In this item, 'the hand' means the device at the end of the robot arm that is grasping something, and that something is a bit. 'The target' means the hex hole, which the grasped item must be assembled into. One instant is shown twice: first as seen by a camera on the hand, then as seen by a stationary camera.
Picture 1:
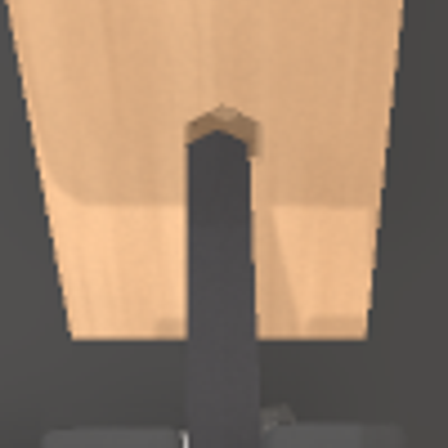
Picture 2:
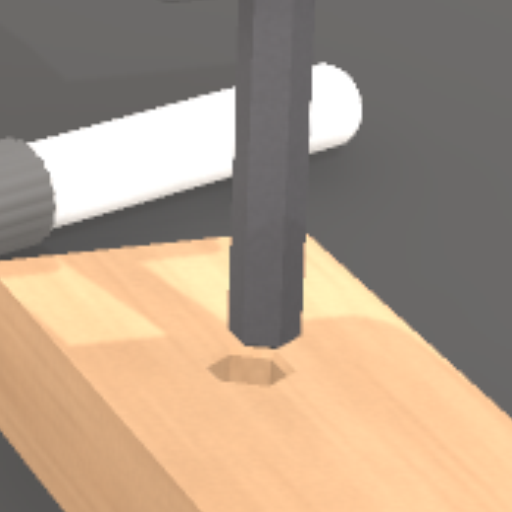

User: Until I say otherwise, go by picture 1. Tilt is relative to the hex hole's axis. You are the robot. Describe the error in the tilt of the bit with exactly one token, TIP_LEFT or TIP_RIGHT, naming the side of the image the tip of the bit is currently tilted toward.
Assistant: TIP_LEFT
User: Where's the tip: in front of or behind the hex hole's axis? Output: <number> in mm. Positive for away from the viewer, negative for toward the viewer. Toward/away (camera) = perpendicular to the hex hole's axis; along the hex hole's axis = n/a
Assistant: -1.7
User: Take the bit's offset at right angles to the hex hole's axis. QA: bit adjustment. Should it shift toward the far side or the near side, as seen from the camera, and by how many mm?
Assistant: Far side, 1.7 mm
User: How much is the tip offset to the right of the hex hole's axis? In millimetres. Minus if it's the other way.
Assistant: -0.7
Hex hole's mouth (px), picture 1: (224, 143)
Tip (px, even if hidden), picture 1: (217, 155)
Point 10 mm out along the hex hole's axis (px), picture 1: (222, 214)
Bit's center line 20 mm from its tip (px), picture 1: (220, 310)
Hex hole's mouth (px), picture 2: (247, 365)
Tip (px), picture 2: (264, 335)
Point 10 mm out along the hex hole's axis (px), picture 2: (255, 268)
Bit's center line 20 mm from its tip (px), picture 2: (271, 137)
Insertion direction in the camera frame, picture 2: [0.00, 0.94, 0.35]
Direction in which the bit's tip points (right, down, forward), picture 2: [0.03, 0.93, 0.36]
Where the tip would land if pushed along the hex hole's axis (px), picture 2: (261, 372)
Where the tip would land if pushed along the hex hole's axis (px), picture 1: (218, 129)
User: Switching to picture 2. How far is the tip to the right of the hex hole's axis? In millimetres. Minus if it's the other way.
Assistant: 1.3
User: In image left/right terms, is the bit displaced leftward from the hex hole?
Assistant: No
